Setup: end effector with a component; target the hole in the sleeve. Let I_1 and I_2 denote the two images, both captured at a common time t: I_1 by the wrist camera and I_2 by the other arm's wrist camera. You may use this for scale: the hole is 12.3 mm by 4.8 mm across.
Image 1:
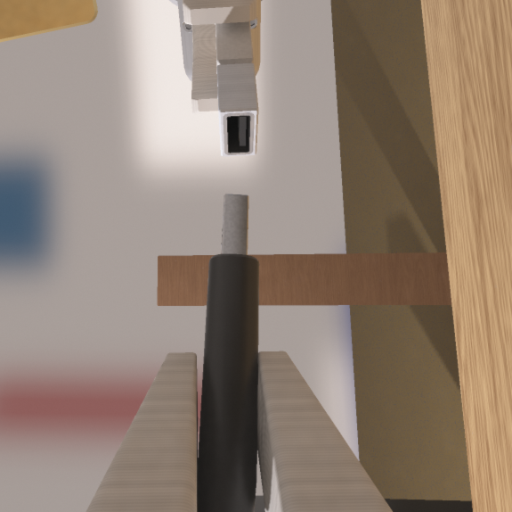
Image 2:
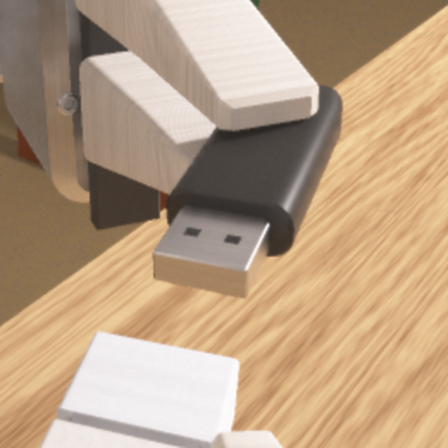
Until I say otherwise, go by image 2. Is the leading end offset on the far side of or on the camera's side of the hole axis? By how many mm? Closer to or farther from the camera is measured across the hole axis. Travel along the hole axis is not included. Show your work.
Image 2: leading end at [198, 275], hole at [164, 373]
Image 1: leading end at [235, 206], hole at [238, 135]
Let g be the gap along the axis, d the offset away from image 2's camera, and s the offset to the right in image 2
s ≈ -0.1 mm
In image 2 it looks 12.4 mm out along the axis: 0.64 g - 0.76 d = 12.4
In image 1 it looks -1.6 mm across the axis (right is positive): 0.98 d + 0.19 s = -1.6
Solving: g = 17.5 mm, d = -1.6 mm
So: Camera's side, 1.6 mm
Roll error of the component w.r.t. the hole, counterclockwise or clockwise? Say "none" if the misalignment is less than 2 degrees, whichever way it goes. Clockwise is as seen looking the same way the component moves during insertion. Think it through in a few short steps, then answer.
Across its leading end, its midline runs from [152, 266] to [246, 285]
Matched to the hole, that would run from [152, 264] to [246, 287]
So it's rolled about 3° clockwise
So: Clockwise
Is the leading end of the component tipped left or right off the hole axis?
Left
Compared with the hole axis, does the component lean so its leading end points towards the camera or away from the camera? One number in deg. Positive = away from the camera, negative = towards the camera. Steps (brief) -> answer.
Leading end at [198, 275]
30 mm back along its center line: [262, 161]
If it were straight, that would be at [235, 171]
The difference has a component of 18.8 px towards the camera
At about 5.99 px/mm, that's 18.8 / 5.99 = 3.1 mm
Its back end leans asin(3.1 / 30) = 6° that way, so its leading end points away from the camera
So: +6
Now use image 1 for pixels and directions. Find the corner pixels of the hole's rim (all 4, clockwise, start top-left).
[226, 116], [250, 114], [249, 152], [228, 153]
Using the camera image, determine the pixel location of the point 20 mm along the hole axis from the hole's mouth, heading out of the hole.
[244, 217]
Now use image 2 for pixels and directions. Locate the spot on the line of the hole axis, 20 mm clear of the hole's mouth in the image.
[199, 274]
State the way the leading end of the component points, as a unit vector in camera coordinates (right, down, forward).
[-0.43, 0.45, -0.78]
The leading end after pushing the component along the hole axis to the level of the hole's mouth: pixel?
[167, 361]
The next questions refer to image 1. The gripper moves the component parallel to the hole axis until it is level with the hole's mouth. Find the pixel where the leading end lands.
[231, 136]
